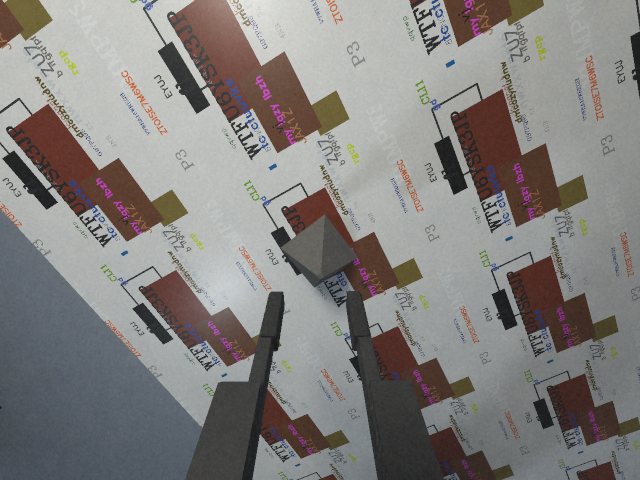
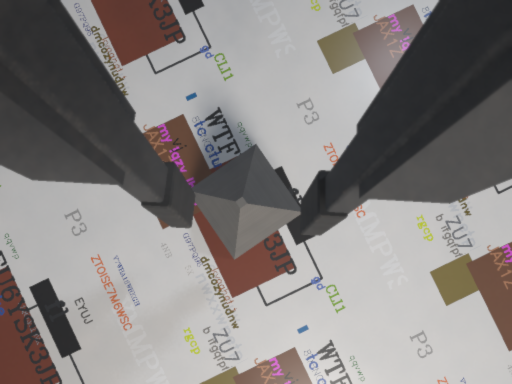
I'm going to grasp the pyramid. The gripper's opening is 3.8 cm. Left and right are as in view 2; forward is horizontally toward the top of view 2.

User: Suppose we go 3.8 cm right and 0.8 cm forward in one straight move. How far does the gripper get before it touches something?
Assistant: All the way
